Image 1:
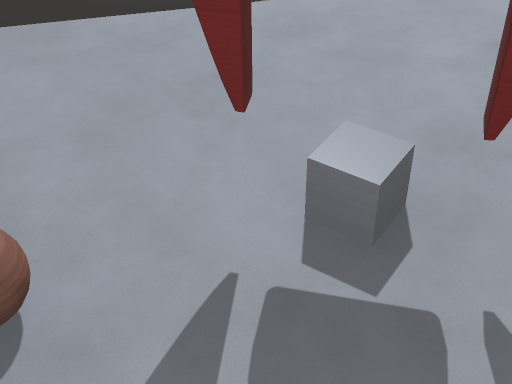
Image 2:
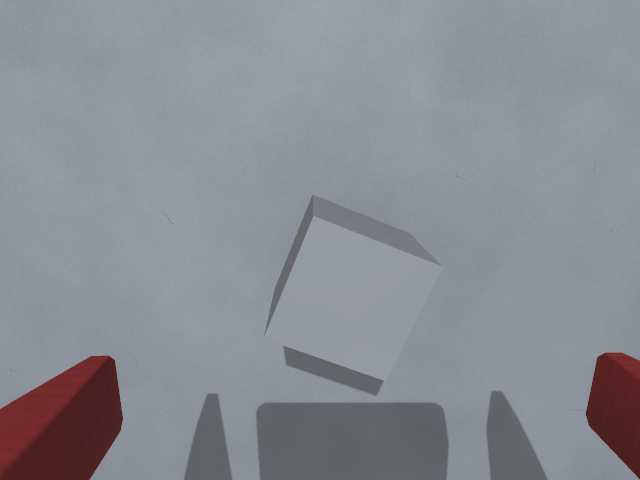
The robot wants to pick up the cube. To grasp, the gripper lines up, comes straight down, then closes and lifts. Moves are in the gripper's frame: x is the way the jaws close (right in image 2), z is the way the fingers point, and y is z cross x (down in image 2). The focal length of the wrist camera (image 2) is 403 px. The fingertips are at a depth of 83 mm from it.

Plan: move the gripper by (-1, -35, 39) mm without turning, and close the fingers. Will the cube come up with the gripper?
No

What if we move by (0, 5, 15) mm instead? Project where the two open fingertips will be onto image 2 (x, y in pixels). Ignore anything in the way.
(150, 368) and (546, 366)

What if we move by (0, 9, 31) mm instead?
(173, 349) and (513, 347)

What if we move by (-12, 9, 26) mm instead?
(120, 361) and (477, 358)

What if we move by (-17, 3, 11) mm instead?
(67, 373) and (487, 370)
